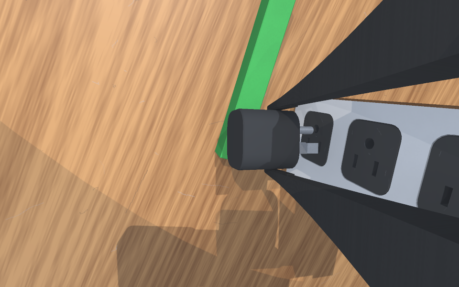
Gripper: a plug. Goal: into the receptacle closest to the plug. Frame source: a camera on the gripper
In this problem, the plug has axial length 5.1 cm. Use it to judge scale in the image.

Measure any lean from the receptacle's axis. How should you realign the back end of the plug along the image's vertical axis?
Tilt it up
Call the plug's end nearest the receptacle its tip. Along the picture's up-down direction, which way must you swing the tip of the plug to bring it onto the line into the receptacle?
Downward
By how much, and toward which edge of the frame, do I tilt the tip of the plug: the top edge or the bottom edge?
2° toward the bottom edge
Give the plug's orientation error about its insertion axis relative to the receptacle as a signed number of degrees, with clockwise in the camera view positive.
-11°
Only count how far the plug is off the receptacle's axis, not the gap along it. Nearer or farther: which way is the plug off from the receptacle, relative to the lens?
Nearer
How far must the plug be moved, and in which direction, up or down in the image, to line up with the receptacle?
1.4 mm up
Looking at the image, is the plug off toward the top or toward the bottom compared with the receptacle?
It's off toward the bottom of the image.
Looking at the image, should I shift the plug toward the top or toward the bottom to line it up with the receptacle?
Shift it toward the top of the image.
